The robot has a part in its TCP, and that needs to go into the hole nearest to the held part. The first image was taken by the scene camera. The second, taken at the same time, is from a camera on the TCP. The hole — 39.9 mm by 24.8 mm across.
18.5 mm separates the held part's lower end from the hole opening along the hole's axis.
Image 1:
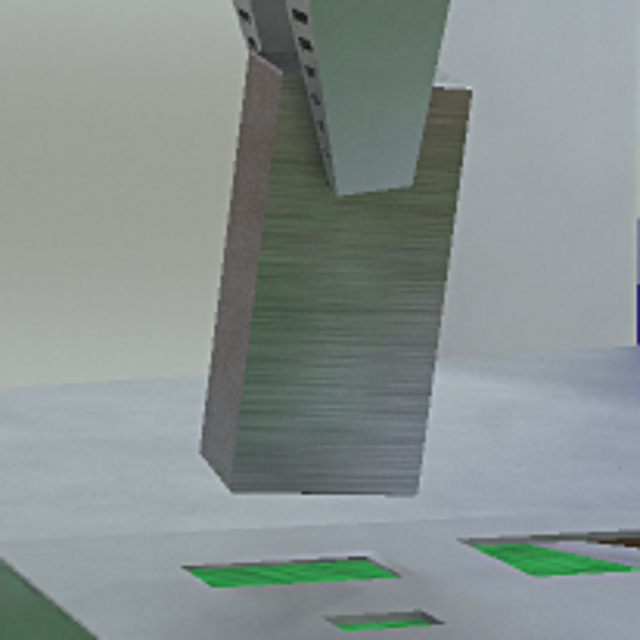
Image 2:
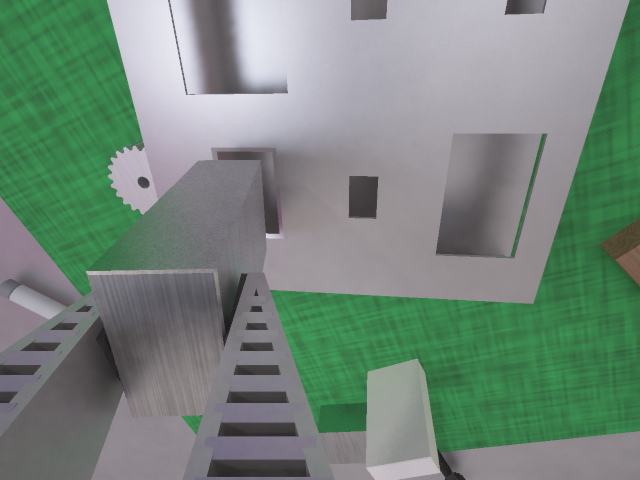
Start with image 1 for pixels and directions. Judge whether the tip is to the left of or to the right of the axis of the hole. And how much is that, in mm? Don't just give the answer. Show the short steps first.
Tip at (307, 475), hole at (293, 568)
Gap along the axis ≈ 18.5 mm
Pushed straight in, it lands at (305, 567)
Its miss has a component of 11.8 px to the right
Scale that way ≈ 5.0 px/mm
Offset = 11.8 / 5.0 = 2.4 mm
=> right, 2.4 mm
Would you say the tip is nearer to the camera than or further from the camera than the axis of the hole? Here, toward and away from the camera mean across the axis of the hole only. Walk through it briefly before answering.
Image 1: tip at (307, 475), hole at (293, 568)
Image 2: tip at (234, 206), hole at (249, 195)
Let g be the gap along the axis, d the offset away from image 1's camera, and s the offset to the right in image 1
s ≈ 2.4 mm
In image 1 it looks 18.4 mm out along the axis: 0.98 g + 0.19 d = 18.4
In image 2 it looks -1.8 mm across the axis (right is positive): -0.93 d - 0.36 s = -1.8
Solving: g = 18.6 mm, d = 1.0 mm
=> further
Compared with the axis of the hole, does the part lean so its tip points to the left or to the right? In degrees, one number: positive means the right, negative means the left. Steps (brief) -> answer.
Tip at (307, 475)
50 mm back along its center line: (338, 234)
If it were straight, that would be at (312, 227)
The difference has a component of 25.7 px to the right
At about 5.03 px/mm, that's 25.7 / 5.03 = 5.1 mm
Its tail end leans asin(5.1 / 50) = 6° that way, so its tip points to the left
=> -6
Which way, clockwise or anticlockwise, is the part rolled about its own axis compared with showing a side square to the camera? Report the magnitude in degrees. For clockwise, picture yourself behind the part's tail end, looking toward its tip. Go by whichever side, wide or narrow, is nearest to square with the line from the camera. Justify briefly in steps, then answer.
Across its tip, its midline runs from (216, 474) to (396, 477)
Square to the camera, that would run from (213, 464) to (400, 487)
So it's rolled about 19° anticlockwise
=> anticlockwise, 19°
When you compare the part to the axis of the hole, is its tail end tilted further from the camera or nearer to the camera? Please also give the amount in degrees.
nearer, 8°
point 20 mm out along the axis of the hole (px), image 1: (295, 469)
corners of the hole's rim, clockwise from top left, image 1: (179, 562), (366, 552), (408, 574), (216, 585)
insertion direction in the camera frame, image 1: [-0.02, 1.00, 0.01]
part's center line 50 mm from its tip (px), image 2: (206, 269)
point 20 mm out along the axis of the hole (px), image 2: (235, 214)
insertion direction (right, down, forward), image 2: [0.12, -0.48, 0.87]
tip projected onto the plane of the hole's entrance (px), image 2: (248, 190)
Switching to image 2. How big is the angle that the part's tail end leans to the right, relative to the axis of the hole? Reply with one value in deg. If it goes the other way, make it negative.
10
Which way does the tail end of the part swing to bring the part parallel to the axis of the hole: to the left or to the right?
left
